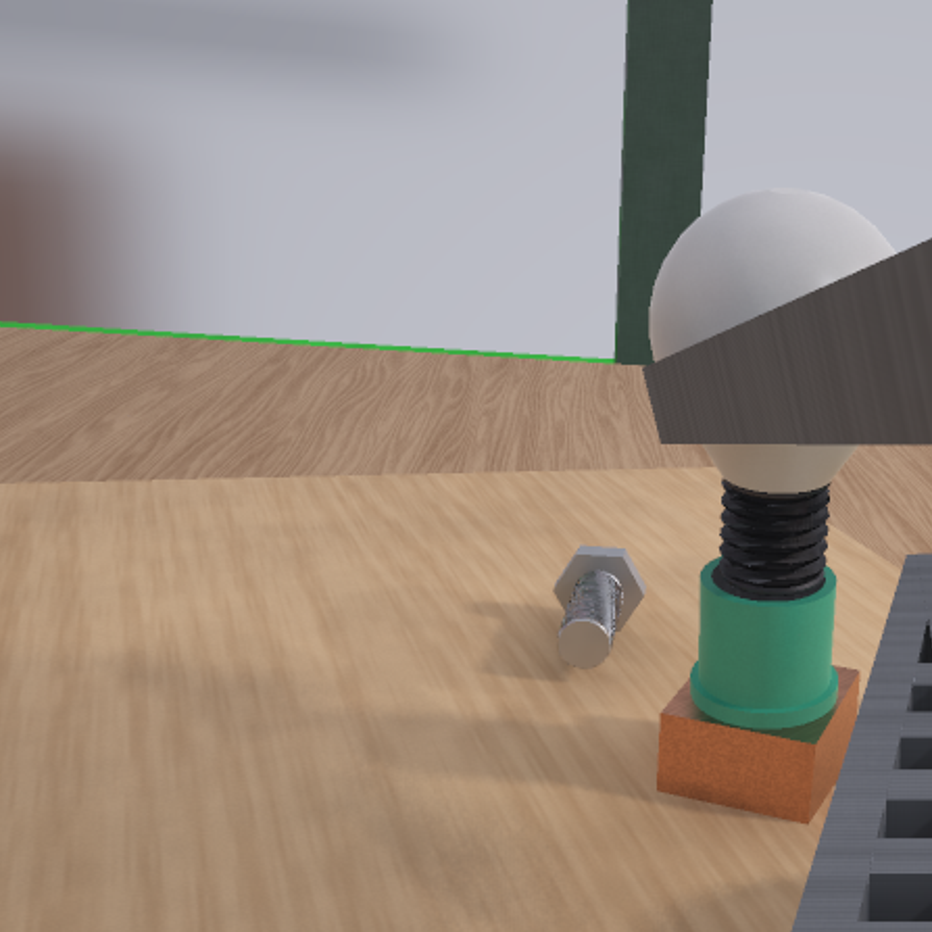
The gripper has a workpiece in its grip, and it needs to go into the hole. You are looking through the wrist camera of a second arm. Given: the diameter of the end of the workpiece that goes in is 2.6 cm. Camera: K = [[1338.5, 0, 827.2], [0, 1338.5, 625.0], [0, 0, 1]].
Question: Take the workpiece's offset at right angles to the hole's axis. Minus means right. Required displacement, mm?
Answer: 0.9 mm

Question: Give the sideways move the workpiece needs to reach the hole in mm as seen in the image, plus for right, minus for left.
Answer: -0.9 mm

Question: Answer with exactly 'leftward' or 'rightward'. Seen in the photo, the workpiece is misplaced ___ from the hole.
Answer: rightward
